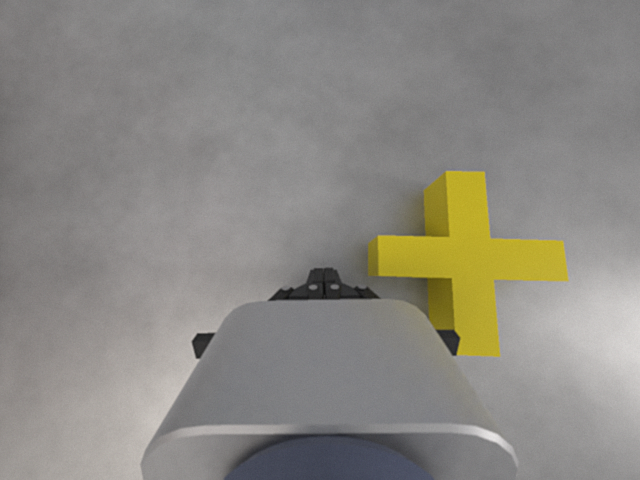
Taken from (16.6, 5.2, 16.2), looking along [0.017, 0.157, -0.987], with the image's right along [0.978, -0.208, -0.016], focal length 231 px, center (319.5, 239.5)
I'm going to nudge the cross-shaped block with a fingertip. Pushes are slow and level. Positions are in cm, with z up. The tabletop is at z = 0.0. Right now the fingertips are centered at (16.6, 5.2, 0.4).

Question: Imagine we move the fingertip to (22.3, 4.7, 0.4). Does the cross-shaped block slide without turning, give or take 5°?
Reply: Yes.

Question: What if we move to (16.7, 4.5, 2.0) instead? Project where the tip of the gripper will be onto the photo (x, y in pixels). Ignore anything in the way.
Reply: (327, 288)

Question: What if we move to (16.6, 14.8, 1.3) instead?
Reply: (294, 141)

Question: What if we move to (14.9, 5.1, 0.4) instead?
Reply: (298, 283)

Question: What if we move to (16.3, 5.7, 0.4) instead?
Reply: (318, 270)
